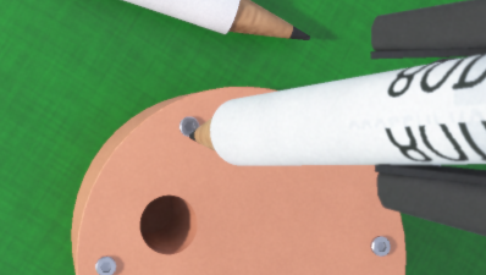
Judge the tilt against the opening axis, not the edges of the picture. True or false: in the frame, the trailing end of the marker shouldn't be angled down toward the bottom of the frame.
False

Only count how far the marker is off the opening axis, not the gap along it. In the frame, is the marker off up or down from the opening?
up

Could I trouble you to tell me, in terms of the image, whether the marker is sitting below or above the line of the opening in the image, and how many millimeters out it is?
Above, 23.3 mm

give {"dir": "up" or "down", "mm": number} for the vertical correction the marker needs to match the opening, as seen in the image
{"dir": "down", "mm": 23.3}

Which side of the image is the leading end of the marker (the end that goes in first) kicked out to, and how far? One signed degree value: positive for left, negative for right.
14°

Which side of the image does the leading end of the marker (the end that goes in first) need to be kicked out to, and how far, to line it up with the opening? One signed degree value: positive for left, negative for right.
-14°

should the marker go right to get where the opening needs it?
no

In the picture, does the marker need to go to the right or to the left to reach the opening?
It needs to go to the left.
